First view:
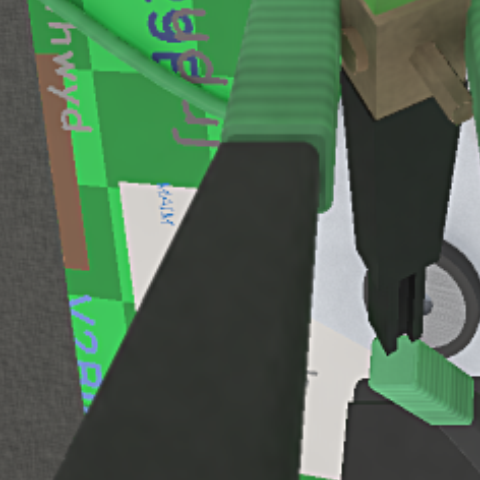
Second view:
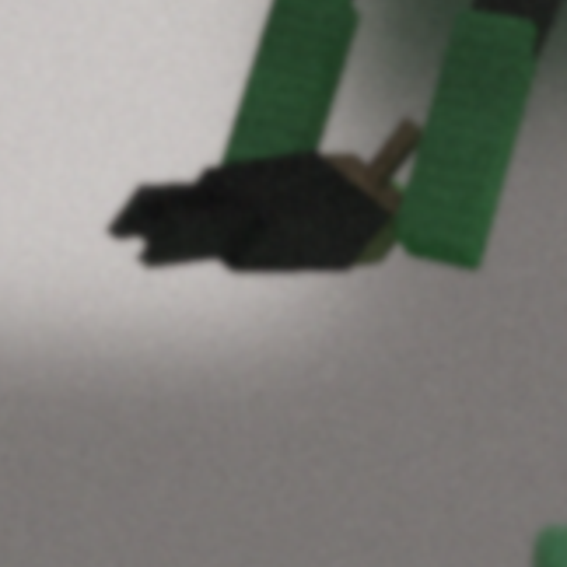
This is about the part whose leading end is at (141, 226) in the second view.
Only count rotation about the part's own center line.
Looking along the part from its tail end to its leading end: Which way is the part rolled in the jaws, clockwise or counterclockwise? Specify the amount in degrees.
27.3° counterclockwise

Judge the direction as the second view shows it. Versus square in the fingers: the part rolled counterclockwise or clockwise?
Clockwise

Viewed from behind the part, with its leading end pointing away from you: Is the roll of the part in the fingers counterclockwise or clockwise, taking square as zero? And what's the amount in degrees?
27.3° counterclockwise

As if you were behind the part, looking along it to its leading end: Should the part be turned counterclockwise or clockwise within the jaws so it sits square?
Clockwise
